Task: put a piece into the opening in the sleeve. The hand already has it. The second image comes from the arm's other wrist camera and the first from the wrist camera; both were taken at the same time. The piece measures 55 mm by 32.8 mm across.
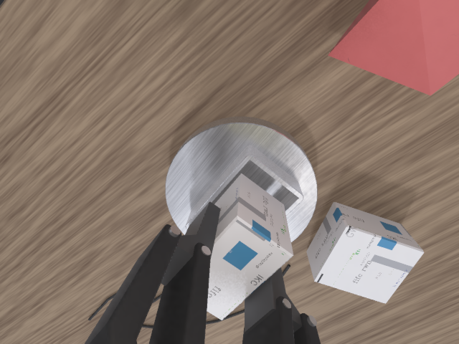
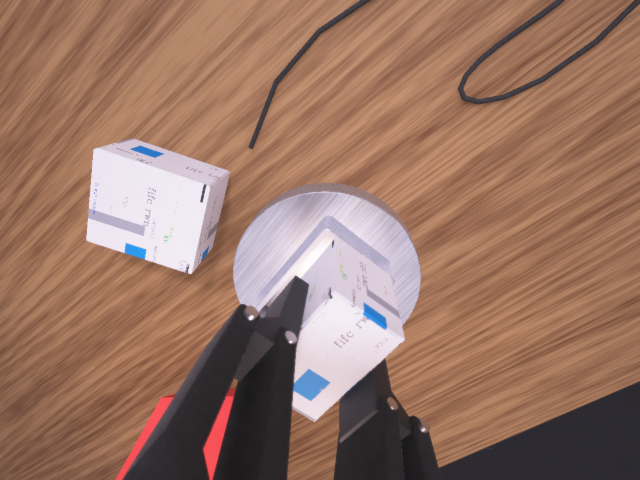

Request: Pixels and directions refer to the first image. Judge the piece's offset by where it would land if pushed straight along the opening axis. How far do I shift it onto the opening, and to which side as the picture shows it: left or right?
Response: 4.4 mm to the right
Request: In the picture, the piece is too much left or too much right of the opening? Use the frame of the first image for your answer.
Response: Too much left
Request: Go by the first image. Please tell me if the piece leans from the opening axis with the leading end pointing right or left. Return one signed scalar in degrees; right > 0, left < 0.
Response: 1
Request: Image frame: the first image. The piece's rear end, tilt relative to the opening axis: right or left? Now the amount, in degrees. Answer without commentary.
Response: left, 1°
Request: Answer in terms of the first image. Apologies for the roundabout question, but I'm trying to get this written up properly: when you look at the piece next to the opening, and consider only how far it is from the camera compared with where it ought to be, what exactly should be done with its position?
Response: Move it closer to the camera
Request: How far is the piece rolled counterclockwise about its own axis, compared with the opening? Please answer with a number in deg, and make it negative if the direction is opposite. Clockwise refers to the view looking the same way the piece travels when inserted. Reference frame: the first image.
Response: 1
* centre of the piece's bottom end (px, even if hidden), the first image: (234, 218)
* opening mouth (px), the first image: (242, 213)
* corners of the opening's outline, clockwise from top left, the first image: (249, 159), (299, 198), (236, 259), (189, 227)
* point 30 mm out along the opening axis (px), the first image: (240, 242)
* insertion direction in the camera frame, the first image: [0.07, -0.39, 0.92]
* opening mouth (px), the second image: (319, 300)
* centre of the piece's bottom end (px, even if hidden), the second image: (328, 293)
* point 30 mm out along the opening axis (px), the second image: (314, 337)
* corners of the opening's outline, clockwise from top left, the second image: (326, 234), (388, 281), (312, 356), (254, 317)
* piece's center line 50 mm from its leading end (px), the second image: (323, 363)
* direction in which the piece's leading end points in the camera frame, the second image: [0.06, -0.40, 0.91]
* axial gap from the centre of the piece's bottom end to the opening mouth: 0.3 mm
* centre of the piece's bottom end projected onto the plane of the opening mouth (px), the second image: (328, 293)
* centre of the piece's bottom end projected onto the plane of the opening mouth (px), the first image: (234, 218)
